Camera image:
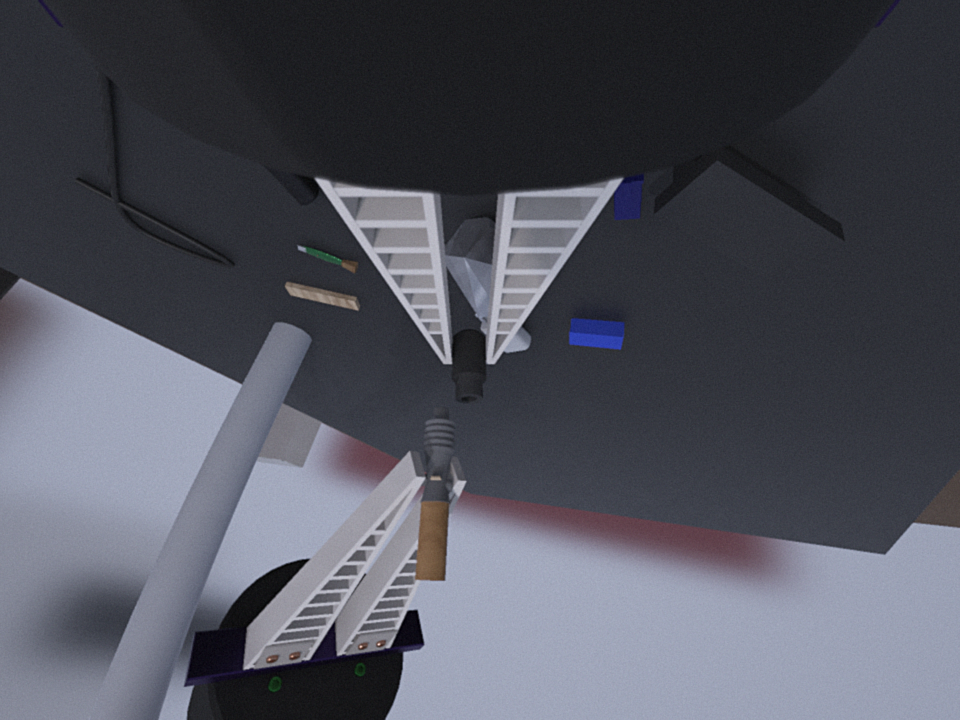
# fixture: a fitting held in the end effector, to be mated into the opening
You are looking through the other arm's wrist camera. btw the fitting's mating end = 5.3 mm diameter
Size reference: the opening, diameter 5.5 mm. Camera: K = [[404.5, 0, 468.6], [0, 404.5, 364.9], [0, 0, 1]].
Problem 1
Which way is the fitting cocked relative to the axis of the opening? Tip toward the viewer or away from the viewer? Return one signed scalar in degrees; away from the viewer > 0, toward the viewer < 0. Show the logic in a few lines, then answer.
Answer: If it were straight, the fitting would be seen about 71° from end-on
It's seen about 70° from end-on
Its back end leans 71 - 70 = 1° toward the viewer, so its tip points away from the viewer
=> 1

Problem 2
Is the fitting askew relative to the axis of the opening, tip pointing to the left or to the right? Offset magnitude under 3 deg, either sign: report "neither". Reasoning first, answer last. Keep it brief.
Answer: Tip at (441, 409)
50 mm back along its center line: (430, 576)
If it were straight, that would be at (436, 576)
The difference has a component of 6.0 px to the left
At about 3.54 px/mm, that's 6.0 / 3.54 = 1.7 mm
Its back end leans asin(1.7 / 50) = 2° that way, so its tip points to the right
=> neither

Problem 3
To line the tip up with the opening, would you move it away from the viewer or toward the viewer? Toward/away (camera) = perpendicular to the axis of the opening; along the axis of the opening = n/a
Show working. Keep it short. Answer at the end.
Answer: Tip at (441, 409), opening at (469, 399)
Gap along the axis ≈ 6.0 mm
Pushed straight in, it lands at (442, 393)
Its miss has a component of 5.6 px toward the viewer
Scale that way ≈ 1.02 px/mm
Offset = 5.6 / 1.02 = 5.5 mm
=> Away
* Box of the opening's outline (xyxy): [461, 396, 476, 401]
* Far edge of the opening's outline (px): (468, 401)
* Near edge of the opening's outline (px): (469, 396)
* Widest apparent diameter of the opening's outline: 15 px
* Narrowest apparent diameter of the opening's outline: 5 px
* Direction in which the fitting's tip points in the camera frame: [0.03, -0.89, 0.45]
